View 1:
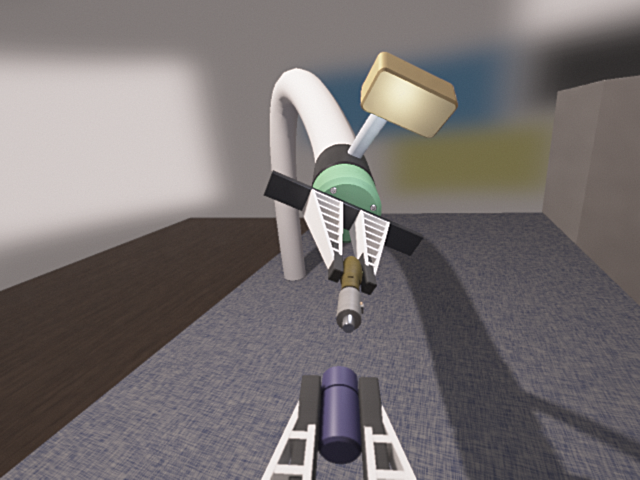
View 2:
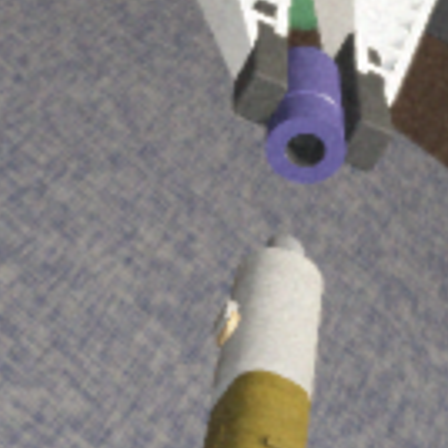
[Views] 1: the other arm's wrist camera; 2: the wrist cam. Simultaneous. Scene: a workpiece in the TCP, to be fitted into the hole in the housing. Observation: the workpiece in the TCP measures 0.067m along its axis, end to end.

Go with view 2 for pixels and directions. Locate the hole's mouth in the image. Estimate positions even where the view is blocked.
(305, 150)

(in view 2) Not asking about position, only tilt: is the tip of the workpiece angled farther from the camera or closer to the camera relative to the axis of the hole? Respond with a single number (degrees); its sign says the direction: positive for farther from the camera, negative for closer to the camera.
-5

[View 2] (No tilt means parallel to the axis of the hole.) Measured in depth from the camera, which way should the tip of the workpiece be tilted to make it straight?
Away from the camera

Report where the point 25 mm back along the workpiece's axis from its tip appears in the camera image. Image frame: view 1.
(349, 298)

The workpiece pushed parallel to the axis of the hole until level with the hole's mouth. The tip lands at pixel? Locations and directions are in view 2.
(283, 143)

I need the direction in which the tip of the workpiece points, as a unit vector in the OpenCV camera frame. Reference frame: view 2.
[0.22, -0.52, 0.83]

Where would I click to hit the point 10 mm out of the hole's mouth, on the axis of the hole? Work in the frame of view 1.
(339, 356)

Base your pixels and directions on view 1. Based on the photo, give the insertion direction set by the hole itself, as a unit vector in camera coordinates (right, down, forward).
[-0.06, 0.43, -0.90]

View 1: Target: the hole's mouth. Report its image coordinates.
(339, 379)

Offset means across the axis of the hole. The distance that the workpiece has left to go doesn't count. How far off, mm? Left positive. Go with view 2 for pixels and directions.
3.2 mm

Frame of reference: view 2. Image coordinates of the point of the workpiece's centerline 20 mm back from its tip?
(265, 368)

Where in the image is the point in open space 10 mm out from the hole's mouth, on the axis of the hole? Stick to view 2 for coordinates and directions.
(306, 188)

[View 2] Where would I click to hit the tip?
(283, 248)

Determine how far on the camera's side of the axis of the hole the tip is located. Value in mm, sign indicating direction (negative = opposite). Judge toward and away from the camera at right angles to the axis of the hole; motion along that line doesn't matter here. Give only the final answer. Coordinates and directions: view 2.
1.3

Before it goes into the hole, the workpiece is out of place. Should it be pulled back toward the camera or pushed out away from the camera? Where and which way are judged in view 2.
Pushed out

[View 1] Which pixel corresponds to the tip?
(348, 328)

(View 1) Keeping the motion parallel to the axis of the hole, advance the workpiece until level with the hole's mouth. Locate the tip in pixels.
(350, 380)

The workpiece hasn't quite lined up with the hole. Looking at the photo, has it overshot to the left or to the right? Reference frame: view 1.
It has overshot to the right.

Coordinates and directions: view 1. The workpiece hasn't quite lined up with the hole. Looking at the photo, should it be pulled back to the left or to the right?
It should be pulled back to the left.
